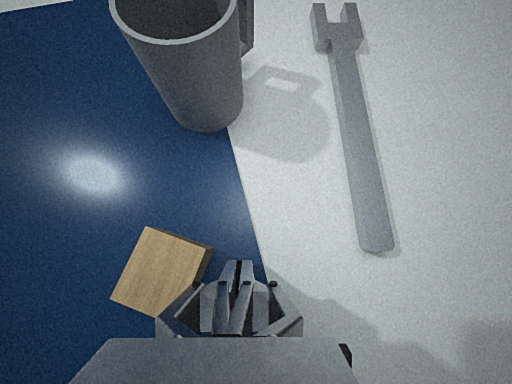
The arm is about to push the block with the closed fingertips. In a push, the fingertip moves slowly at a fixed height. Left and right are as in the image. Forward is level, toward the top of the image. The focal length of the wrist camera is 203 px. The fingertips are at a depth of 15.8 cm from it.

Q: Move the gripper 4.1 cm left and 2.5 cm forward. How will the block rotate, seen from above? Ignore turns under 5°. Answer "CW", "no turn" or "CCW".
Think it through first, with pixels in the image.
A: The push goes from [239, 274] to [188, 242].
In the image, it goes mostly left.
The center of mass is at [168, 270].
The push's line passes above the center of mass.
Pushing left, above the center of mass, turns it counterclockwise.
Answer: CCW

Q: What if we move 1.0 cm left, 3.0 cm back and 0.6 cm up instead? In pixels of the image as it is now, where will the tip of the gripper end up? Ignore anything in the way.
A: [224, 321]

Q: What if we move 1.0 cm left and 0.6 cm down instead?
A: [228, 273]
